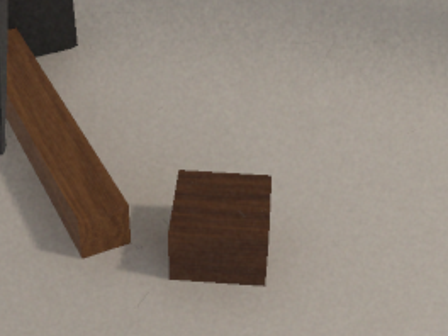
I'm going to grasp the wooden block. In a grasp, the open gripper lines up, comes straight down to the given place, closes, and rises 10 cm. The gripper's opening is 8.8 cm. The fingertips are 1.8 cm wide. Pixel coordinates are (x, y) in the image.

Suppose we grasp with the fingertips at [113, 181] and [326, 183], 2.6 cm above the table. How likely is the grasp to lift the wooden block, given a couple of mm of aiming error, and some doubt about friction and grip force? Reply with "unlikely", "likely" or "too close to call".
too close to call
